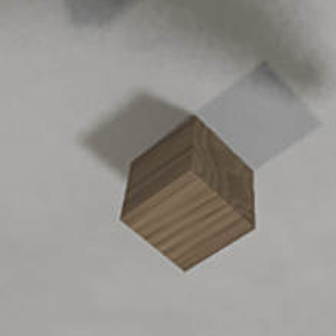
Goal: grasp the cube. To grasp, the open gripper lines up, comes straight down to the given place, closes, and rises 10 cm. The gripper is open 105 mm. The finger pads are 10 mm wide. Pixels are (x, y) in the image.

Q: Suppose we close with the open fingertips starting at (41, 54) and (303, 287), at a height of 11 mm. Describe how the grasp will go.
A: It's held firmly, and lifts cleanly.
